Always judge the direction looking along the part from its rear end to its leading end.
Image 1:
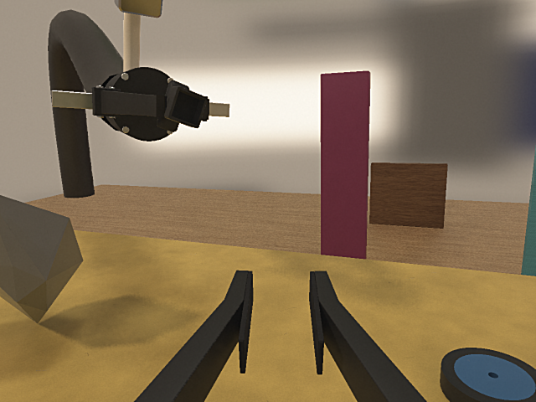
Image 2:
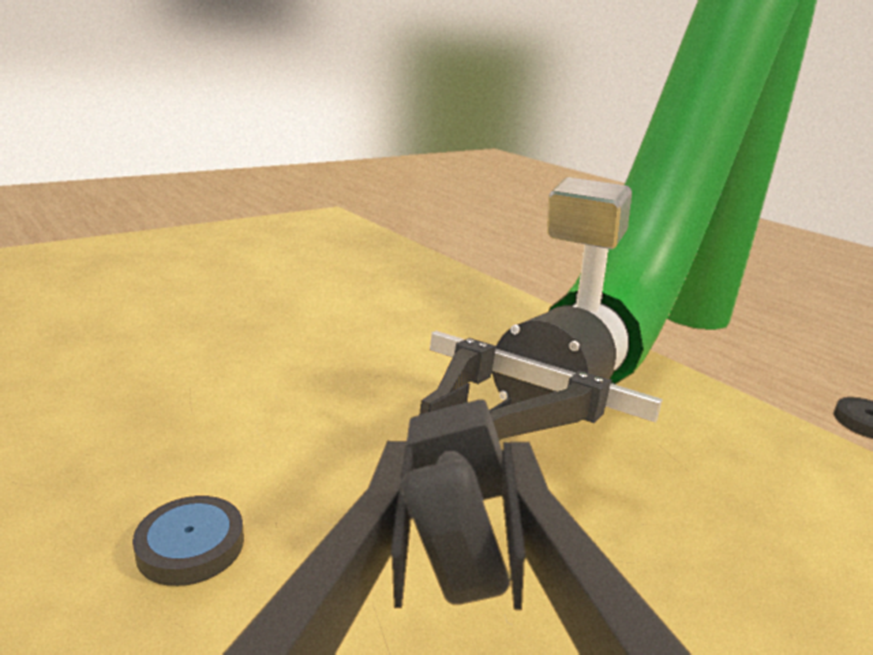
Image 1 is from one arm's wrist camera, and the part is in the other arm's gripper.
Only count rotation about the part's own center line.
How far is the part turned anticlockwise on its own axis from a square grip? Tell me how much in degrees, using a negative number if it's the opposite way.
17

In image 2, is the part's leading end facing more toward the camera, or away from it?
Away

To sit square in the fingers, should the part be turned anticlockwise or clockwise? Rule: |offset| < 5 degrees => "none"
Clockwise
